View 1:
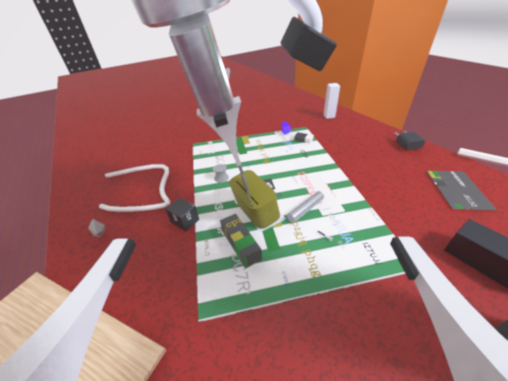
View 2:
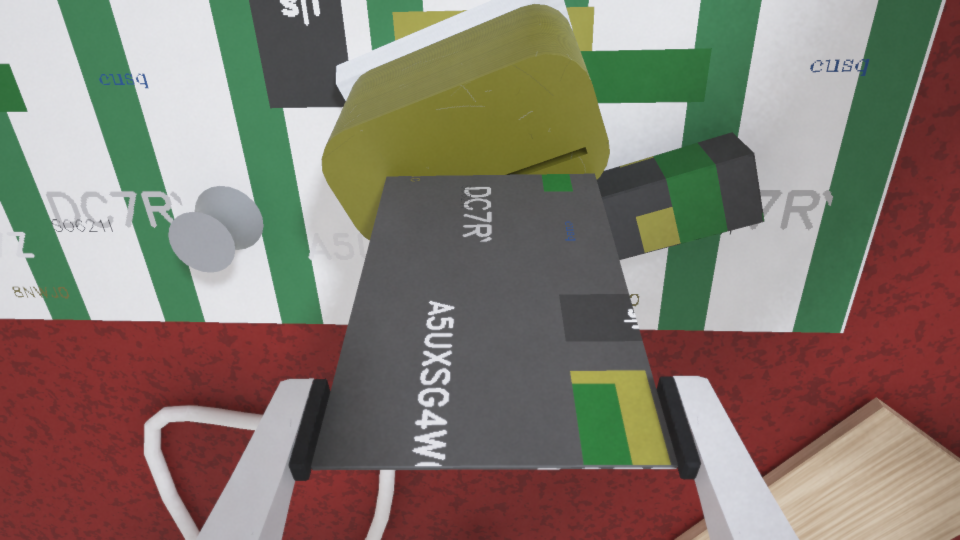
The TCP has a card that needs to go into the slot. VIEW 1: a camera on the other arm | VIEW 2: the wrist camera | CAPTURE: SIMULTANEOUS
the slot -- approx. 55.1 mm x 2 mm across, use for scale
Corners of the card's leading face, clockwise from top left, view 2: (391, 175), (589, 173), (589, 176), (392, 178)
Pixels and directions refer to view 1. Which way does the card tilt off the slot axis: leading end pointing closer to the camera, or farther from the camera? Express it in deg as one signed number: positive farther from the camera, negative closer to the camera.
0
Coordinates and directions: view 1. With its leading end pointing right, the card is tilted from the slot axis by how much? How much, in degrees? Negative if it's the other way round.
0
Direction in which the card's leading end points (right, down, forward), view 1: [0.21, 0.67, 0.71]
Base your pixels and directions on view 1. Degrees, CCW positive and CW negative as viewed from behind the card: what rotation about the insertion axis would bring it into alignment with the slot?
21°
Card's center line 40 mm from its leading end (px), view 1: (240, 168)
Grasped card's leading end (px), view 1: (249, 192)
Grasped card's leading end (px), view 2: (490, 176)
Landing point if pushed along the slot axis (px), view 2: (490, 175)
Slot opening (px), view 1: (246, 192)
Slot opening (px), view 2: (485, 185)
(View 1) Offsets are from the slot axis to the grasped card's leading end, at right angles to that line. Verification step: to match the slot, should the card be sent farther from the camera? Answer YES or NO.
YES
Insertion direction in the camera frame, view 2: [0.01, -0.62, 0.78]
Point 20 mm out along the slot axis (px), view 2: (484, 228)
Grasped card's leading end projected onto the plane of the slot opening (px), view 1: (249, 192)
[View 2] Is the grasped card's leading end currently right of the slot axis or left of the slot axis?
Right
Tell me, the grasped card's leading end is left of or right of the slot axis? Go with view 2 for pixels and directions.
Right
